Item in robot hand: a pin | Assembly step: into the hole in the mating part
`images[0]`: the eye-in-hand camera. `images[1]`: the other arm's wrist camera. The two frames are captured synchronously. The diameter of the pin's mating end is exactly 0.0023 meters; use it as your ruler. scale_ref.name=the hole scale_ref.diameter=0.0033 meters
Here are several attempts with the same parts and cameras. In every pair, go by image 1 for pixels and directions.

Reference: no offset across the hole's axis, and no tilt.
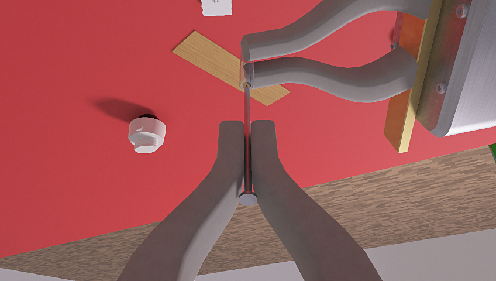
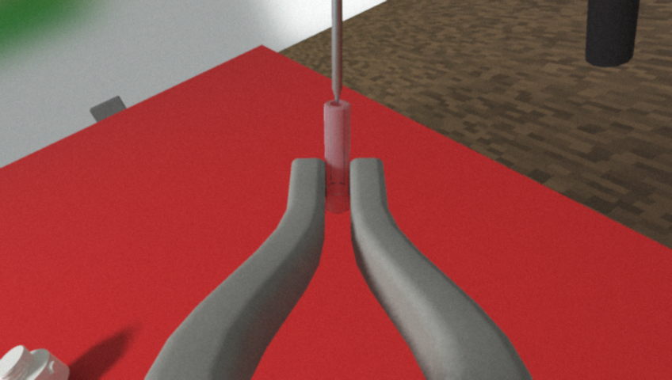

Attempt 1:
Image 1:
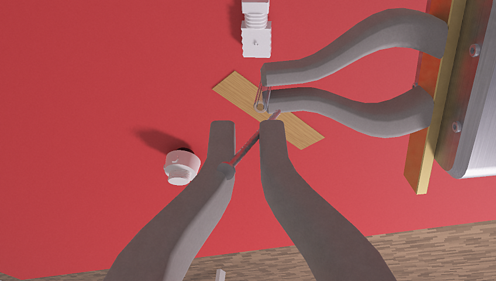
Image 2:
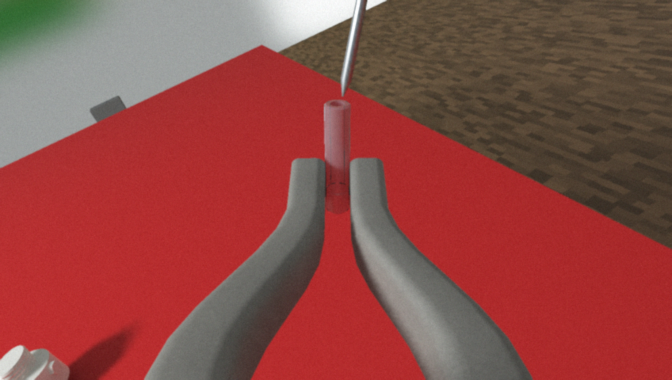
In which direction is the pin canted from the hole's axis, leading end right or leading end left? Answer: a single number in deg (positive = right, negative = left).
12
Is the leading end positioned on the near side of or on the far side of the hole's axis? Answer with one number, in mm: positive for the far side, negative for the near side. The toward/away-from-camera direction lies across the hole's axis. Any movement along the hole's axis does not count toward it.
-3.0
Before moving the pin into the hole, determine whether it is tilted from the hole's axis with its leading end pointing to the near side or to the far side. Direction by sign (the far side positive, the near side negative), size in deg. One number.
9
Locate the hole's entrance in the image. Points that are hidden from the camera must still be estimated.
(260, 107)
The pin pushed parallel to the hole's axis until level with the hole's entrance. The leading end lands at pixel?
(280, 104)

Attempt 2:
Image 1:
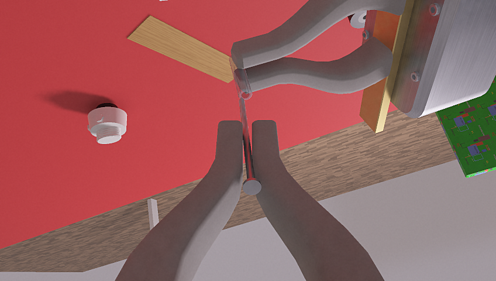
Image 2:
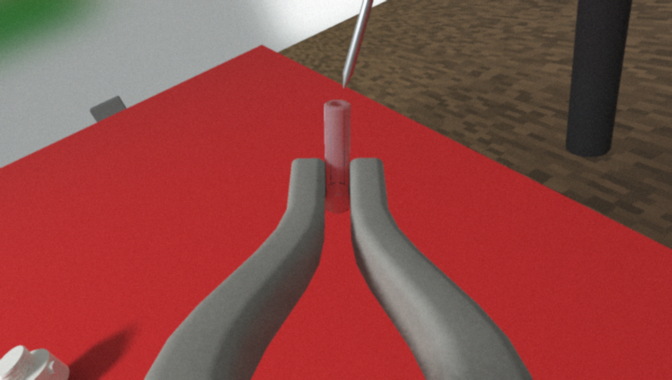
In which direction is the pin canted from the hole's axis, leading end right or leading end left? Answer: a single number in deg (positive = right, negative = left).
3
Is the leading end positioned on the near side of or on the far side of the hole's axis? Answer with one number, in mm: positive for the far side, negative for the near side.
-1.7
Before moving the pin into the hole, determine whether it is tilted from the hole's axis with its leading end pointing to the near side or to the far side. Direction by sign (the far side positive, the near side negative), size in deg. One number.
16
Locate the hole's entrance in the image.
(245, 95)
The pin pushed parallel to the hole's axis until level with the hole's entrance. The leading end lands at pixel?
(240, 93)

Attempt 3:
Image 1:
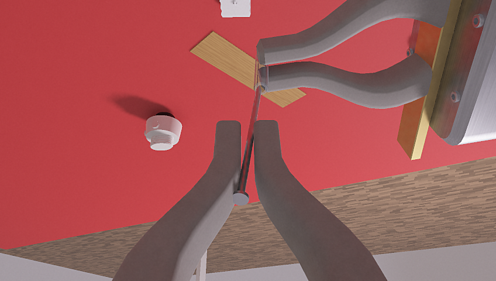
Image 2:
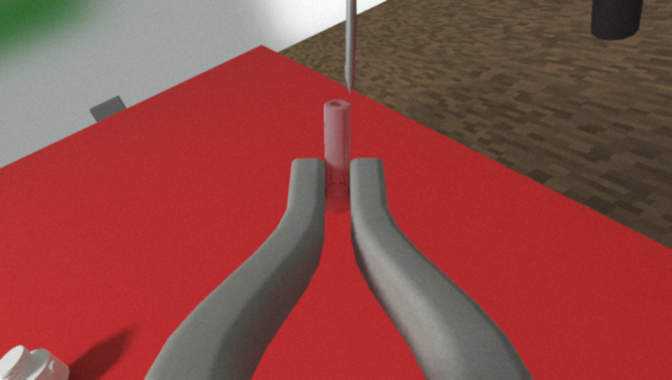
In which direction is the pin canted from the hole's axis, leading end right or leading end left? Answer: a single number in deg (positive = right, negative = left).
4
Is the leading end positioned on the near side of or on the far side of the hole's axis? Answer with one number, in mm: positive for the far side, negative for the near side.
-2.8
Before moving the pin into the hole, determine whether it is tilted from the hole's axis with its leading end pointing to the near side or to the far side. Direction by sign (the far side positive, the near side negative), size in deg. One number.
0
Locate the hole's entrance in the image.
(260, 88)
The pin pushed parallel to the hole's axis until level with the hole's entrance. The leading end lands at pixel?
(259, 82)

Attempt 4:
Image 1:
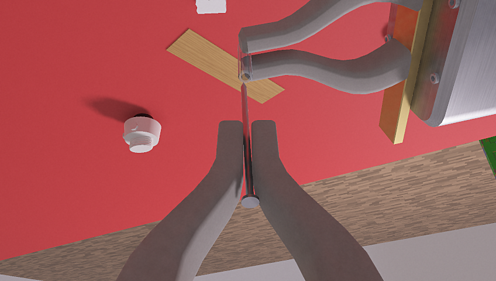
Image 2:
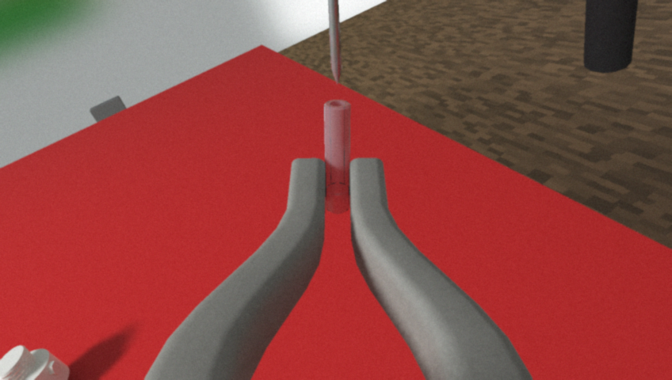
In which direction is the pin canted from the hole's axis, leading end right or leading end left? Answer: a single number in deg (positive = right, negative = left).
-1
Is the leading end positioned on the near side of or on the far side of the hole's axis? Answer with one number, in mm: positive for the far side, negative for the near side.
0.0
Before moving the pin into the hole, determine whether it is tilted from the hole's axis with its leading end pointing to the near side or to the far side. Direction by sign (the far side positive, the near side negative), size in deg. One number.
-3
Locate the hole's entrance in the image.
(245, 76)
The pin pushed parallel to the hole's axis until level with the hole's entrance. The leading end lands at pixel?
(243, 77)
